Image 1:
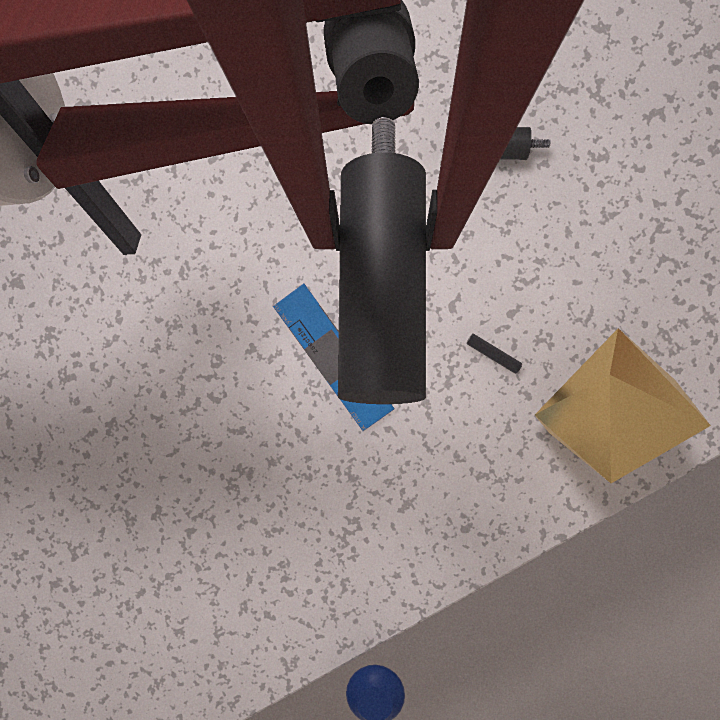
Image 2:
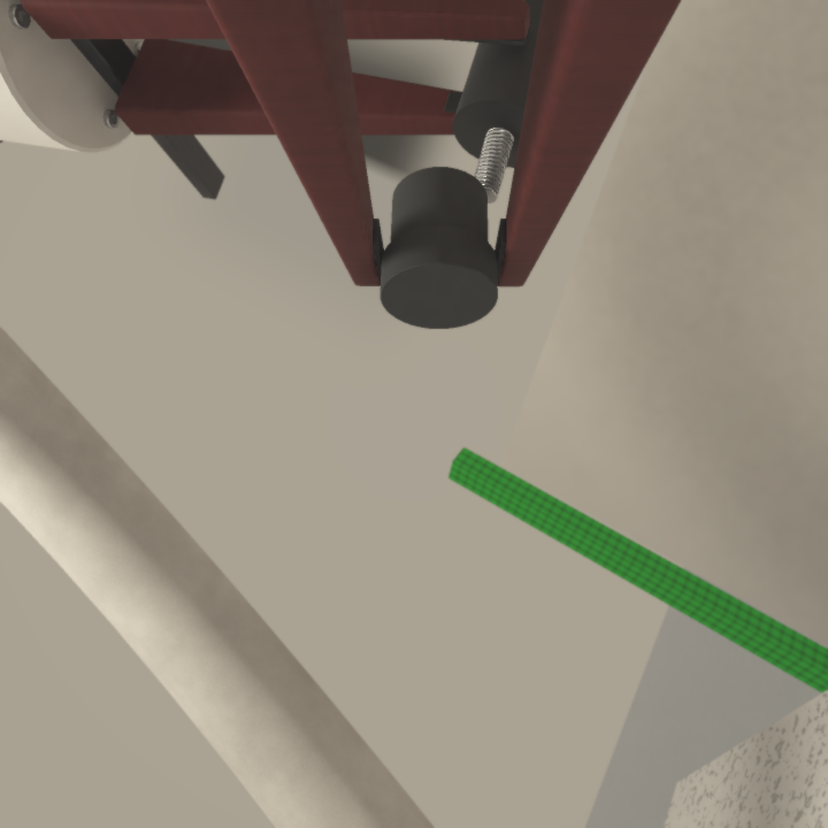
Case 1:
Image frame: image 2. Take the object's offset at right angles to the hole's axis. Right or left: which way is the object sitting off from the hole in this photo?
right
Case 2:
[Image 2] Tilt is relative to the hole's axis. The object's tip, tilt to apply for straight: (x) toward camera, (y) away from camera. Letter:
x
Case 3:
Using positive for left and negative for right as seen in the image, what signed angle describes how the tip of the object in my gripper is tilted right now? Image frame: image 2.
15°
